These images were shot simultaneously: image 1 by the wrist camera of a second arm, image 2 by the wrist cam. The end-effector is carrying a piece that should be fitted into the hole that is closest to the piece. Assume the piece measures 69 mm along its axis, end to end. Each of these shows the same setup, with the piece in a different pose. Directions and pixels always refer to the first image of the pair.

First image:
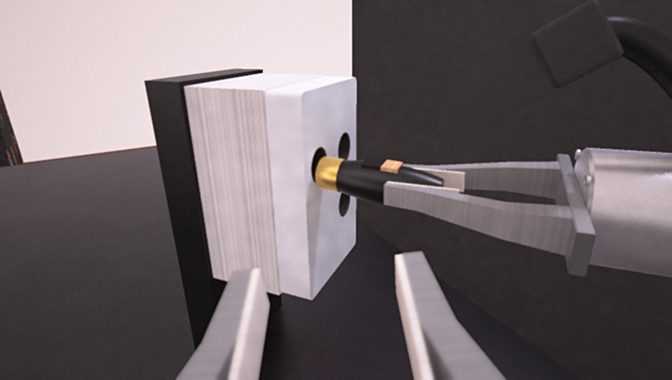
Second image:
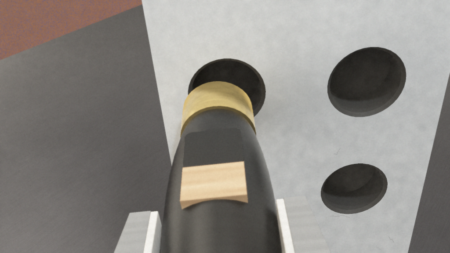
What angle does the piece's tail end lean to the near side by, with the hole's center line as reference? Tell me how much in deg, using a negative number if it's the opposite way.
-1

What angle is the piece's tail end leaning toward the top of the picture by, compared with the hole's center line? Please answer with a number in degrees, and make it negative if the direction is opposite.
-3

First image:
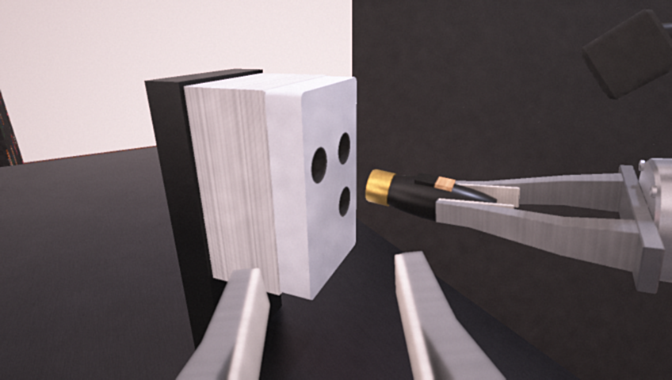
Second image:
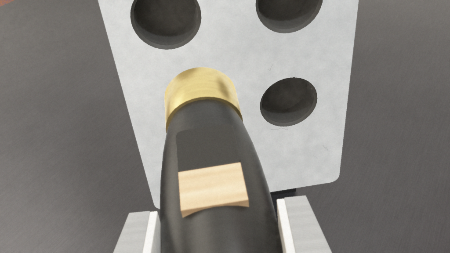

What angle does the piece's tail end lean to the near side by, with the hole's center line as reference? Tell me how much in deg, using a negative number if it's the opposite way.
-1

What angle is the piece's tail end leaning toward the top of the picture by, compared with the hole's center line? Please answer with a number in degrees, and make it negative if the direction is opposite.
-5

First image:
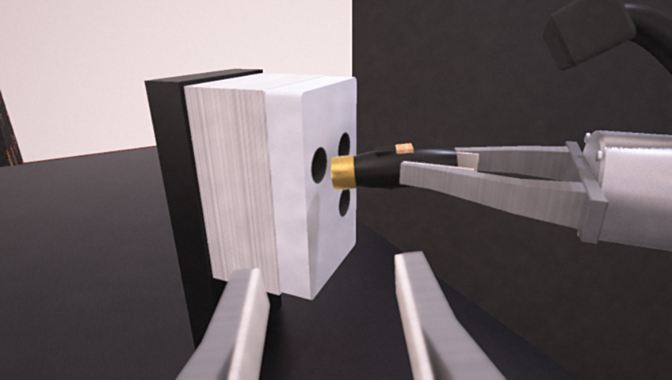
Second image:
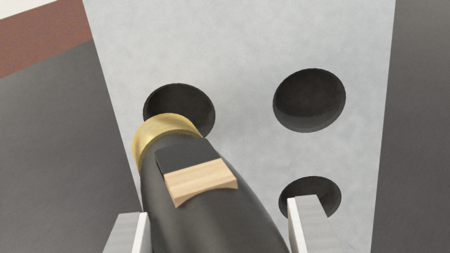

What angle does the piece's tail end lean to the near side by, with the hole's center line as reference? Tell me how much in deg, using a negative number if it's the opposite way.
-16

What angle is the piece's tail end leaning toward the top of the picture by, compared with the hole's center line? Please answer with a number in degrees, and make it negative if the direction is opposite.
12

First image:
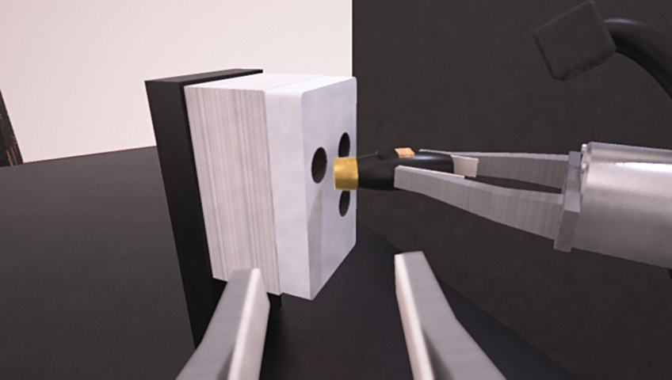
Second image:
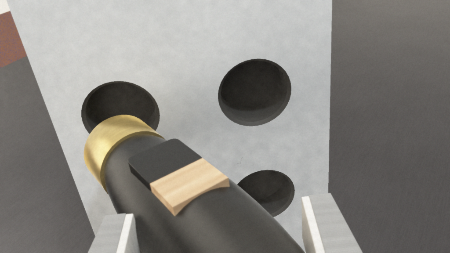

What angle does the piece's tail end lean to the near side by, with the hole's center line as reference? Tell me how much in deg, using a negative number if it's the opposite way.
-25

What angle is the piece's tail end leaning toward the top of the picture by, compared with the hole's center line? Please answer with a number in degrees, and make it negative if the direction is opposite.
10
